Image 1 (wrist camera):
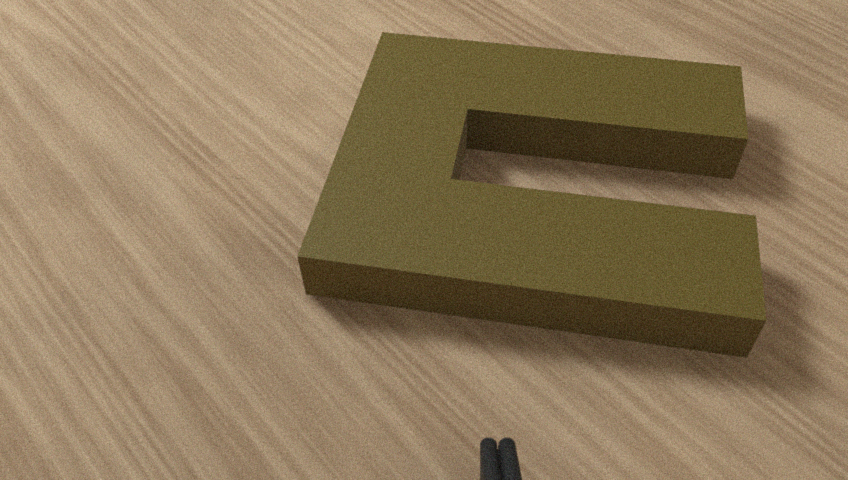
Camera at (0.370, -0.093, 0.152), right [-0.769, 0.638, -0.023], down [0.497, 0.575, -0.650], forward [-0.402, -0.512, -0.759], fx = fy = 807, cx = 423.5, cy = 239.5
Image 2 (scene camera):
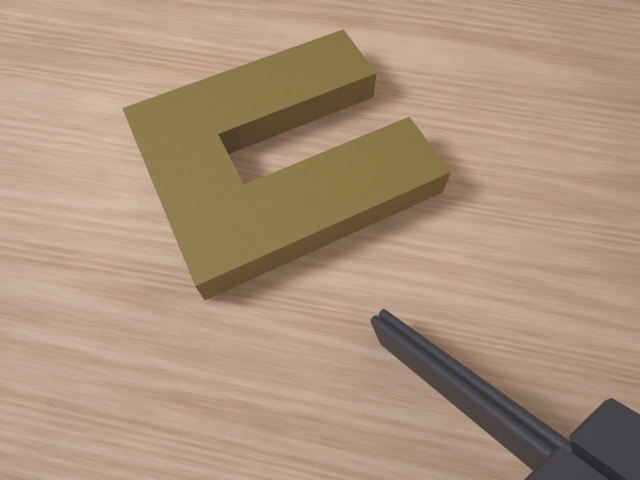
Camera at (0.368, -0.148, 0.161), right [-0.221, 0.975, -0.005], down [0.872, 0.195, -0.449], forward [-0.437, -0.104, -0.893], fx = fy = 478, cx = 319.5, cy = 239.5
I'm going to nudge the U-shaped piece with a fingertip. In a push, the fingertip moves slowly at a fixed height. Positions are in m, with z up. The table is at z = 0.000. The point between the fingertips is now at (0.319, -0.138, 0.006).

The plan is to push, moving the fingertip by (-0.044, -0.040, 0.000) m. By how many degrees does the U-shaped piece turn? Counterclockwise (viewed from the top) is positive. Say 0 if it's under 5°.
0
